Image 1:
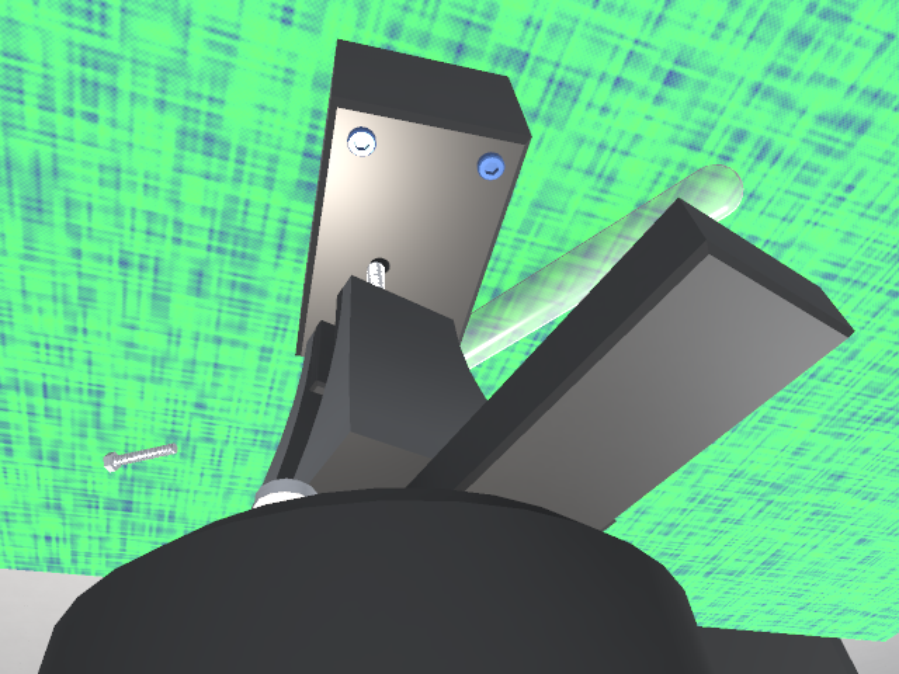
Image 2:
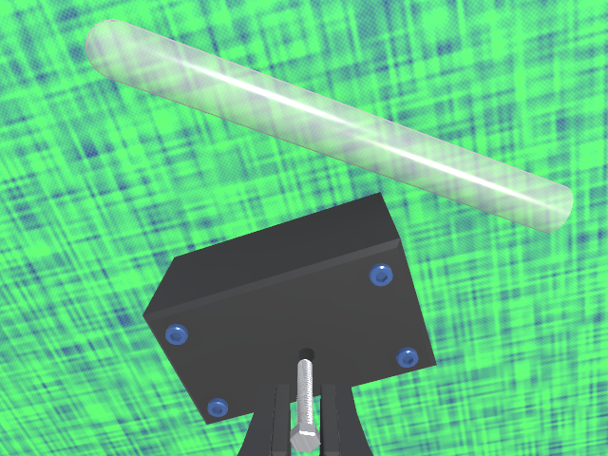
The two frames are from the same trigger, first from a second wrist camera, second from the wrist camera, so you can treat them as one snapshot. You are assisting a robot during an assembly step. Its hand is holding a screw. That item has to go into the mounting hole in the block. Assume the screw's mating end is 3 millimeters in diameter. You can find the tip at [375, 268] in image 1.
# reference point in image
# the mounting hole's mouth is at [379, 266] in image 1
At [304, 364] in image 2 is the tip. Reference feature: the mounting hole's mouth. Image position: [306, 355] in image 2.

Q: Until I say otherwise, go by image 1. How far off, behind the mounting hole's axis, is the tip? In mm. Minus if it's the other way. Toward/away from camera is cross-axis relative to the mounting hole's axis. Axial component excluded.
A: -0.8
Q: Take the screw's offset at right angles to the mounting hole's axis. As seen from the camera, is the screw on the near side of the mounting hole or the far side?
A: near
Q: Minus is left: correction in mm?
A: 0.7 mm
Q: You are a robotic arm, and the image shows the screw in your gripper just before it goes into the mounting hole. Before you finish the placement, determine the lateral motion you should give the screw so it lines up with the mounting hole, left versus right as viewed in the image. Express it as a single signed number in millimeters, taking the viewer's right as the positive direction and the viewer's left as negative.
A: +0.7 mm
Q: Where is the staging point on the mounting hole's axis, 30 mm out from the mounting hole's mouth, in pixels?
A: [381, 387]
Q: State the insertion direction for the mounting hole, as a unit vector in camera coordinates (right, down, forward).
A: [-0.09, -0.66, 0.74]
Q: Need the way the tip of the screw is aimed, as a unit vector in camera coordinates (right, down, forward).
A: [-0.09, -0.66, 0.74]
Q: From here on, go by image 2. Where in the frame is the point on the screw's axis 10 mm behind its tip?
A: [304, 401]
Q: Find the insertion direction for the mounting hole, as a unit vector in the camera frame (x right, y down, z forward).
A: [0.00, -0.41, 0.91]
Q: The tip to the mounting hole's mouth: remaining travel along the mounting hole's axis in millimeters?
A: 1.7 mm
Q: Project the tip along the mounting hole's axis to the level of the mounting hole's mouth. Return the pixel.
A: [304, 359]
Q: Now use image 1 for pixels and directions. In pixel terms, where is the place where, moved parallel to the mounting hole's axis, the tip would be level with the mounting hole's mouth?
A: [375, 262]
